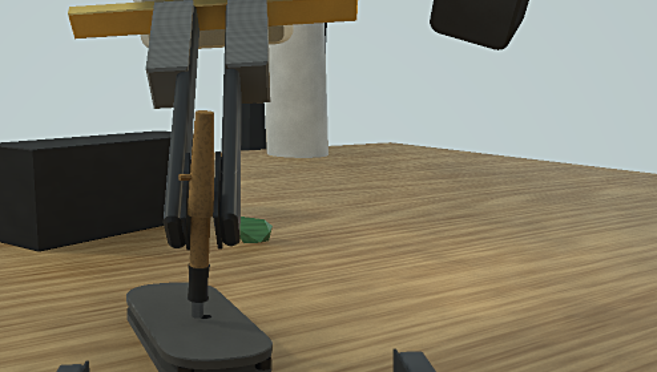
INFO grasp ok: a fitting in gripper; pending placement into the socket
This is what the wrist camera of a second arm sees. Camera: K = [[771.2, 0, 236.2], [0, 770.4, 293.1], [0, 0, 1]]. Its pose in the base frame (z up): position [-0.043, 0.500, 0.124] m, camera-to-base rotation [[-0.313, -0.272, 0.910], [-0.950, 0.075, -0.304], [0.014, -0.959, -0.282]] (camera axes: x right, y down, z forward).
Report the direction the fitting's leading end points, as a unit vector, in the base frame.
[0.12, 0.00, -0.99]
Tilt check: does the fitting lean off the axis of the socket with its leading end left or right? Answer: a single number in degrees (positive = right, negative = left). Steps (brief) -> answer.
Leading end at [197, 315]
50 mm back along its center line: [202, 172]
If it were straight, that would be at [197, 168]
The difference has a component of 5.3 px right
At about 3.13 px/mm, that's 5.3 / 3.13 = 1.7 mm
Its rear end leans asin(1.7 / 50) = 2° that way, so its leading end points left
Answer: -2
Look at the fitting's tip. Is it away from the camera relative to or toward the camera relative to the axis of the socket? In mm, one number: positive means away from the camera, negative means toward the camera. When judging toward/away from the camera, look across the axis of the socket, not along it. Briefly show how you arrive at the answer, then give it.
Leading end at [197, 315], socket at [205, 316]
Gap along the axis ≈ 1.5 mm
Pushed straight in, it lands at [197, 319]
Its miss has a component of 3.3 px toward the camera
Scale that way ≈ 0.91 px/mm
Offset = 3.3 / 0.91 = 3.6 mm
Answer: -3.6
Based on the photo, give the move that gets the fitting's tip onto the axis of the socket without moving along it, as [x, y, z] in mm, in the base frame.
[2.8, -3.6, 0.0]
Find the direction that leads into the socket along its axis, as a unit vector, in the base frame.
[0.00, 0.00, -1.00]
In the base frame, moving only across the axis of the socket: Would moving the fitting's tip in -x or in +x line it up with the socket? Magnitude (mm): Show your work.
Move right ≈ 2.7 mm, along [-0.27, -0.96, 0.00]
Move away from the camera ≈ 3.6 mm, along [0.96, -0.27, 0.00]
x: 2.7 × -0.27 + 3.6 × 0.96 = 2.7 mm
Answer: +x, 2.7 mm
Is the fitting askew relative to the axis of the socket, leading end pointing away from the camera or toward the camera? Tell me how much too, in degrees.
Away, 6°
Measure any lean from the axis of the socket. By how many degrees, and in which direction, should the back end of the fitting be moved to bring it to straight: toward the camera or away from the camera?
6°, away from the camera
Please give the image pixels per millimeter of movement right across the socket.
2.9
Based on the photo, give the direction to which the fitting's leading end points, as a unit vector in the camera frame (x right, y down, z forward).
[-0.05, 0.92, 0.39]
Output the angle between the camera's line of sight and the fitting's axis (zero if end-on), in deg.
65°
